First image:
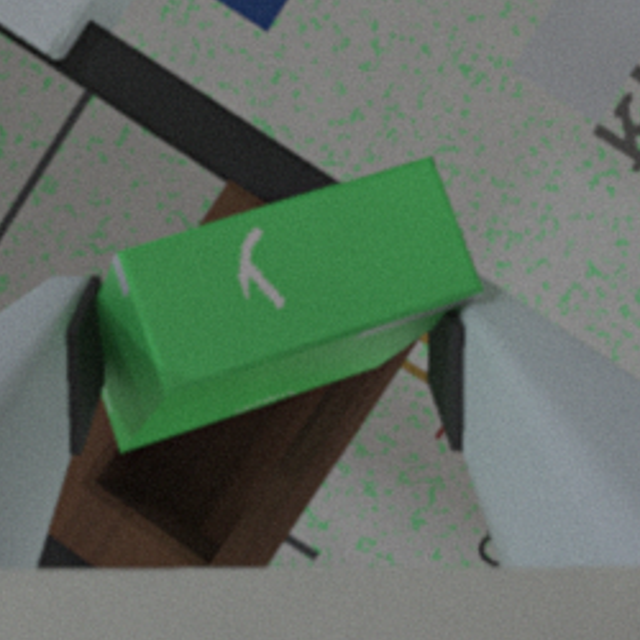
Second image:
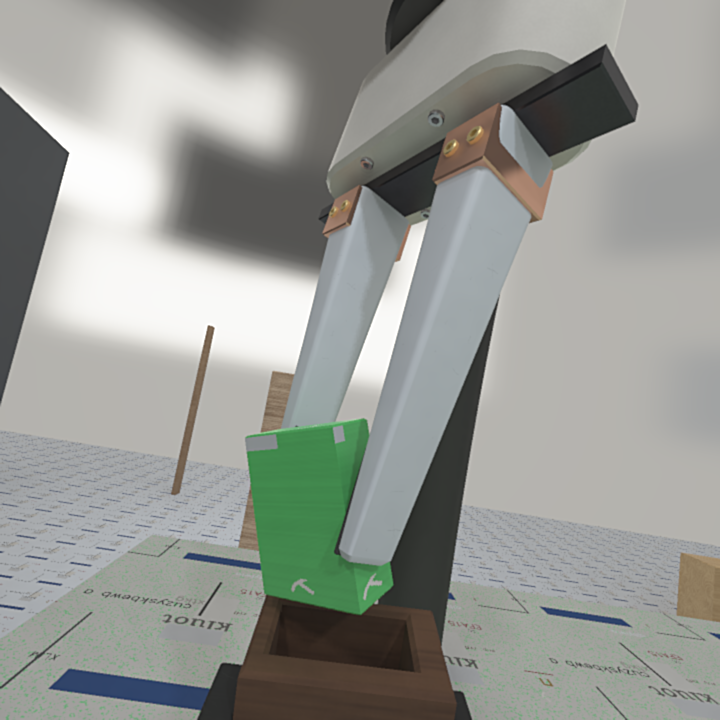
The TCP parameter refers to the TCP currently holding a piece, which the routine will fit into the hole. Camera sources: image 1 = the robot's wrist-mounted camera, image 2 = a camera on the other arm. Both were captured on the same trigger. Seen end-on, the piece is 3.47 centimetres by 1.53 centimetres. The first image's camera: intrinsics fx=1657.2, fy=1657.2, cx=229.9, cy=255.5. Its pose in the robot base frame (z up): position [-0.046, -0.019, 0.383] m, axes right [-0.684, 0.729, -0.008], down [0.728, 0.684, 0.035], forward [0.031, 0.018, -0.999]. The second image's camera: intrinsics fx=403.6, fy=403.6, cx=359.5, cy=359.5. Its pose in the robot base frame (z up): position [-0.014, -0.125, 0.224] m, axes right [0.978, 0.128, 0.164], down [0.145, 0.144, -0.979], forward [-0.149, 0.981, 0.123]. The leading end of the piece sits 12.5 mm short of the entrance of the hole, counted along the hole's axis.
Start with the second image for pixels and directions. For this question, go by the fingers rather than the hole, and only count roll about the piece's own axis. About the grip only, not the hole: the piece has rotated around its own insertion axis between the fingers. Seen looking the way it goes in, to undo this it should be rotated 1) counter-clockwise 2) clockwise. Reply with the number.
2

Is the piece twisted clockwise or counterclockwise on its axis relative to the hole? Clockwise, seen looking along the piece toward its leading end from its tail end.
clockwise

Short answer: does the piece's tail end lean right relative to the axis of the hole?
no

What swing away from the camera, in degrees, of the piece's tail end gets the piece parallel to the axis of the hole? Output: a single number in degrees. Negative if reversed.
-10

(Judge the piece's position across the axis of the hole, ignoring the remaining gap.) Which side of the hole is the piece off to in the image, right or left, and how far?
Left, 6.2 mm

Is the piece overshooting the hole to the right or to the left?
left

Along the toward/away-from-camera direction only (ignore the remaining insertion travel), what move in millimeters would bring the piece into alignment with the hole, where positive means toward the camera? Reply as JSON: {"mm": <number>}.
{"mm": -2.1}

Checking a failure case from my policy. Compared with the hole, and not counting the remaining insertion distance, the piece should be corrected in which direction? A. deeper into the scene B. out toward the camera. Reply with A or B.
A
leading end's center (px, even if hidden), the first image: (230, 352)
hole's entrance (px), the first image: (229, 403)
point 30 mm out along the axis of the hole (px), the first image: (190, 399)
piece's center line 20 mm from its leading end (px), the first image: (258, 321)
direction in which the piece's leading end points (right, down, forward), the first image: [-0.16, 0.23, 0.96]
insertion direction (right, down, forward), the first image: [0.15, 0.10, 0.98]
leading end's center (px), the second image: (326, 591)
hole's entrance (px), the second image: (343, 631)
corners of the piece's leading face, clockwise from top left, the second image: (267, 595), (301, 573), (390, 588), (360, 615)
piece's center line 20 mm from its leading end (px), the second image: (316, 518)
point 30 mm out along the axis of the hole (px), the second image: (357, 531)
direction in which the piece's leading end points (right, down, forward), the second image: [0.16, 0.98, -0.10]
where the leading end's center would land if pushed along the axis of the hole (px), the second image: (321, 633)
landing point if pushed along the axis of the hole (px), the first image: (245, 356)

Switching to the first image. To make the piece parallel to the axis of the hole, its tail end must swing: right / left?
left

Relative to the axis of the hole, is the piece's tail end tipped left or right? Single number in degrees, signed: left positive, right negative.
-18
